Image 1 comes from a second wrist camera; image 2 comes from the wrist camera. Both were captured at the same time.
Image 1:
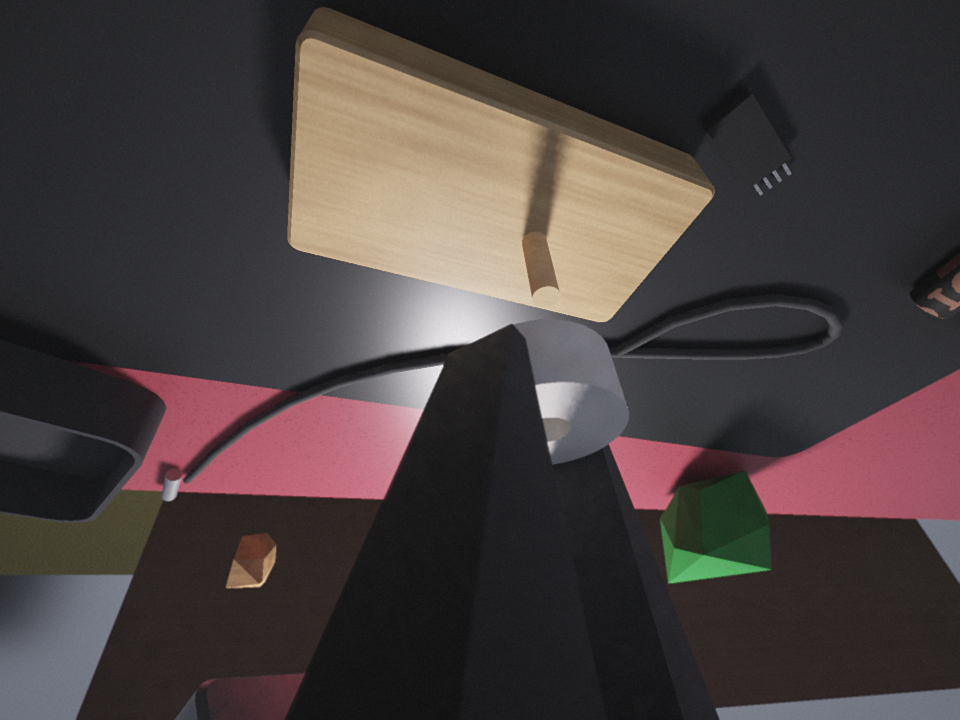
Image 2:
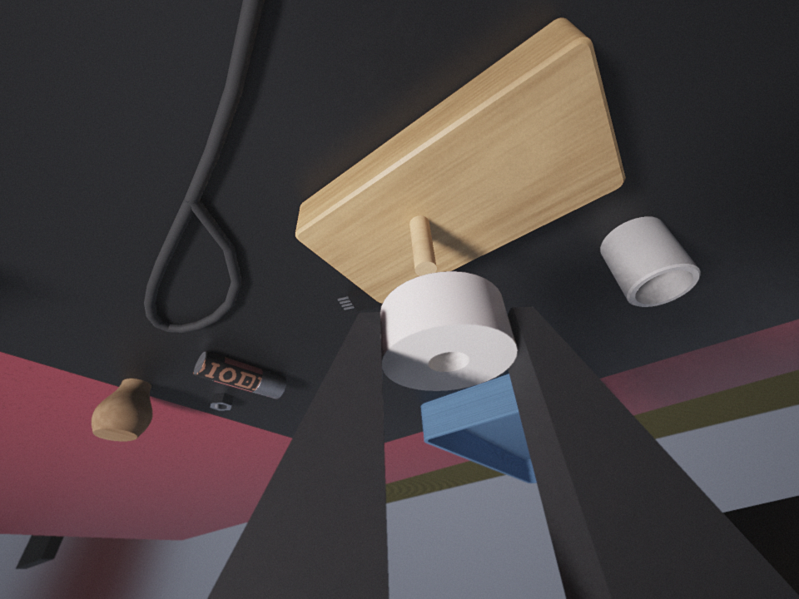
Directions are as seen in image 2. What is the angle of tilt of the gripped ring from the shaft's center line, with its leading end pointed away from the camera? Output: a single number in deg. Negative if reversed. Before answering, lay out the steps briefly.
Leading end at [441, 311]
10 mm back along its center line: [446, 346]
If it were straight, that would be at [446, 345]
The difference has a component of 0.1 px away from the camera
At about 2.18 px/mm, that's 0.1 / 2.18 = 0.0 mm
Its tail end leans asin(0.0 / 10) = 0° that way
Answer: 0
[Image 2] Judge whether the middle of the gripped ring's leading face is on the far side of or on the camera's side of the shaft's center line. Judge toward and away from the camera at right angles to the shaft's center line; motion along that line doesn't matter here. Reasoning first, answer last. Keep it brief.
Image 2: leading end at [441, 311], shaft at [425, 269]
Image 1: leading end at [534, 369], shaft at [546, 297]
Let g be the gap along the axis, d the offset away from image 2's camera, and s the offset to the right in image 2
s ≈ 2.4 mm
In image 2 it looks 11.1 mm out along the axis: 0.73 g + 0.68 d - 0.01 s = 11.1
In image 1 it looks 14.0 mm out along the axis: 0.7 g - 0.33 d - 0.63 s = 14.0
Solving: g = 19.8 mm, d = -4.9 mm
Answer: Camera's side
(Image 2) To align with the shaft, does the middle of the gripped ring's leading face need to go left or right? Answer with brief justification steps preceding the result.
Leading end at [441, 311], shaft at [425, 269]
Gap along the axis ≈ 19.7 mm
Pushed straight on, it lands at [432, 256]
Its miss has a component of 8.2 px right
Scale that way ≈ 3.45 px/mm
Offset = 8.2 / 3.45 = 2.4 mm
Answer: Left
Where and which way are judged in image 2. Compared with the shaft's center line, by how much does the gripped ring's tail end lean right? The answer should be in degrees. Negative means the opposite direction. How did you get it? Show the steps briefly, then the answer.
Leading end at [441, 311]
10 mm back along its center line: [446, 346]
If it were straight, that would be at [446, 345]
The difference has a component of 0.3 px left
At about 4.27 px/mm, that's 0.3 / 4.27 = 0.1 mm
Its tail end leans asin(0.1 / 10) = 1° that way, so its leading end points right
Answer: -1
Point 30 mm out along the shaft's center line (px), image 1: [570, 406]
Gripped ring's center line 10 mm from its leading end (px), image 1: [542, 410]
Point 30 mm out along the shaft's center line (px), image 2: [438, 358]
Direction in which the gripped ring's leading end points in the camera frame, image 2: [-0.05, -0.78, 0.62]
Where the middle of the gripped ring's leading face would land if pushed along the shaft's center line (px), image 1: [523, 303]
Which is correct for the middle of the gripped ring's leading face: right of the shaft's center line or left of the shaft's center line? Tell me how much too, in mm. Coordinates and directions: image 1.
5.4 mm left
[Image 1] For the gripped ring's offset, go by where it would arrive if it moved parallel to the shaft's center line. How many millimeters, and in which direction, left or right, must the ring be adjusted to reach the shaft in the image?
5.4 mm, right
